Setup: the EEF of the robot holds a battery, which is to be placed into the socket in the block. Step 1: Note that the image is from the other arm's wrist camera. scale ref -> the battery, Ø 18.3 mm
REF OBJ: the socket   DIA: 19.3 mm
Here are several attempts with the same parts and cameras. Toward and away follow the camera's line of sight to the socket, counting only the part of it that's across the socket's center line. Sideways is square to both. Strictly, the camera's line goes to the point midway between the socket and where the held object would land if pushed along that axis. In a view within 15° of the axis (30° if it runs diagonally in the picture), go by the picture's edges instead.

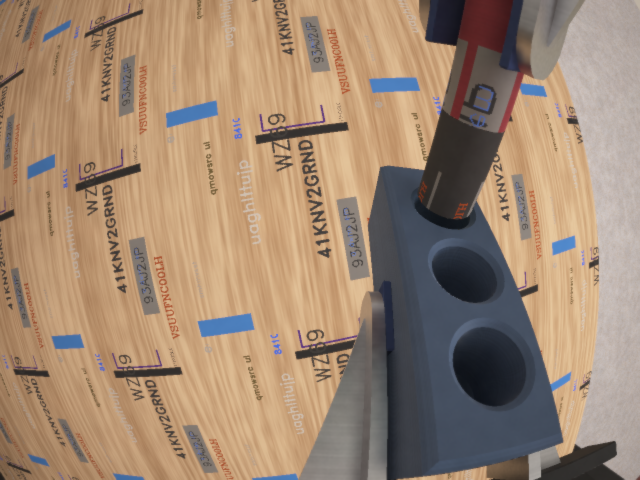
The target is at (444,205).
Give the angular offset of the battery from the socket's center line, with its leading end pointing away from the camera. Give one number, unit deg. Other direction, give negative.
0
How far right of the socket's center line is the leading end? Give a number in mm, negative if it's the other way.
0
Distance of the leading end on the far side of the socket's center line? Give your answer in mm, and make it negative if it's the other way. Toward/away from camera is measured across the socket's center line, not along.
0
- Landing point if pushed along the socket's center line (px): (442,205)

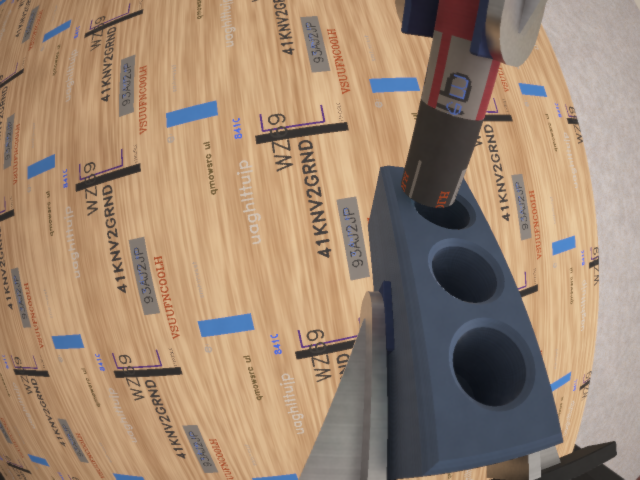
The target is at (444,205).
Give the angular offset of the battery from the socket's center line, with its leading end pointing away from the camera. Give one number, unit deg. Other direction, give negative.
0
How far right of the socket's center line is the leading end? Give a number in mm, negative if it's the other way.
-7
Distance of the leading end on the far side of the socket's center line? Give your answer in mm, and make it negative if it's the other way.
1
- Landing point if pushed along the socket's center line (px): (426,196)

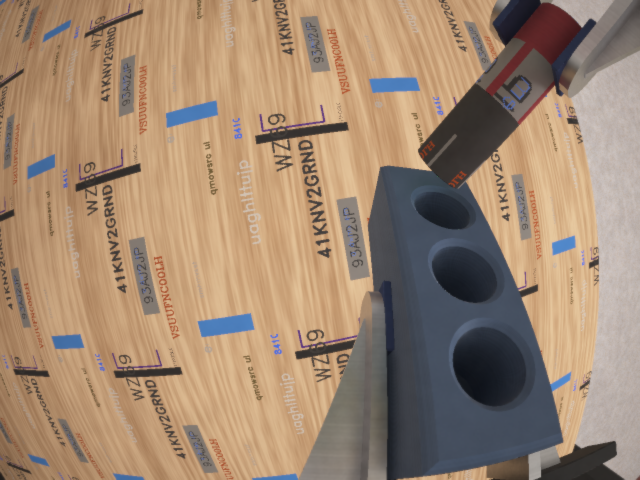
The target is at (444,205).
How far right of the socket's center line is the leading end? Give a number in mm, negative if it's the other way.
-6
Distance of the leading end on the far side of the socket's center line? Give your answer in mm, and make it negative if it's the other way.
7
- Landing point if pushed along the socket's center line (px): (432,188)

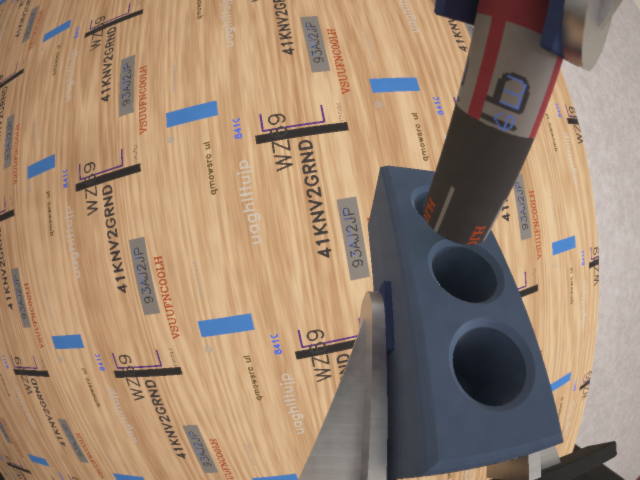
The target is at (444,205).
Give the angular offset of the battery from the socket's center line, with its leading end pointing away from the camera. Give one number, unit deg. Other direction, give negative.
0
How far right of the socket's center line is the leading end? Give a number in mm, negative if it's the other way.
5
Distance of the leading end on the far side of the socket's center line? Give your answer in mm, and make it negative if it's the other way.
-18
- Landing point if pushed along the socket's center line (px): (445,243)
